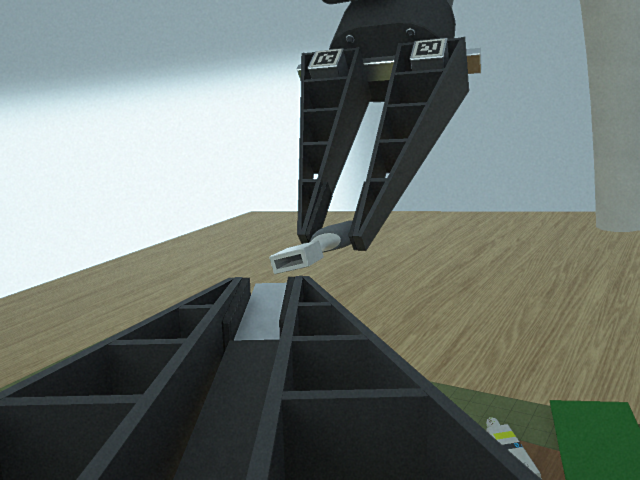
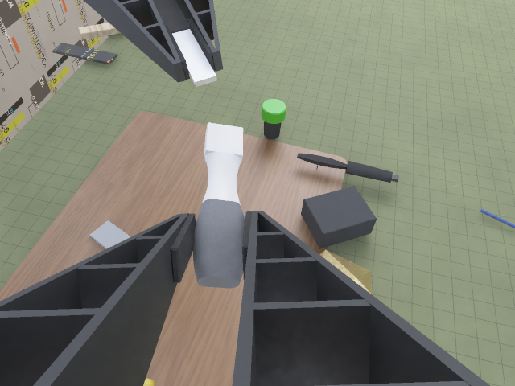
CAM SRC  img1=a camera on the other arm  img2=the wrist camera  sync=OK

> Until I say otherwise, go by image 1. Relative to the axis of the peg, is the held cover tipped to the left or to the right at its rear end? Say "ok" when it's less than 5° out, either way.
Right
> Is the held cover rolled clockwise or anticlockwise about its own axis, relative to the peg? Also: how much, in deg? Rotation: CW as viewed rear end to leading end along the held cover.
Clockwise, 16°
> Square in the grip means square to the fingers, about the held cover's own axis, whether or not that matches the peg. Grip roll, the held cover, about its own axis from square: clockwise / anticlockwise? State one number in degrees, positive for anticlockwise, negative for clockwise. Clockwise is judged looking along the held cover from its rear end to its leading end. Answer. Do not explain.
-15
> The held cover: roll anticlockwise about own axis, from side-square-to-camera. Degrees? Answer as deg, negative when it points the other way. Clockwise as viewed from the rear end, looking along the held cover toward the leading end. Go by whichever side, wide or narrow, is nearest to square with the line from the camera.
+13
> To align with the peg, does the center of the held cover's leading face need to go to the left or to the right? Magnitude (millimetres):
Left, 2.8 mm
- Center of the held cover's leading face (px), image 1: (288, 261)
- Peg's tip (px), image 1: (273, 287)
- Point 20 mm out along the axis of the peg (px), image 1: (278, 268)
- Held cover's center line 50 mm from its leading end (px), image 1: (336, 236)
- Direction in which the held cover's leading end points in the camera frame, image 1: [-0.35, 0.17, -0.92]
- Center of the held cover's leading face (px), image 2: (224, 130)
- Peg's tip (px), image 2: (206, 81)
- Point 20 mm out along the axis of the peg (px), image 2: (220, 108)
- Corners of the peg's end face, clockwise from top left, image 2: (194, 82), (216, 75), (217, 80), (195, 87)
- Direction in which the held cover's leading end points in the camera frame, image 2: [-0.03, -0.81, 0.58]
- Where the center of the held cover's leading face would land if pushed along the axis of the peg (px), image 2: (200, 84)
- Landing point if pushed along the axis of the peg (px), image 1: (282, 290)
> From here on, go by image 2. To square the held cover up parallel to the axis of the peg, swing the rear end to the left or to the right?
Right
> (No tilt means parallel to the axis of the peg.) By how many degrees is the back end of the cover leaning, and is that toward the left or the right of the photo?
21°, toward the left.
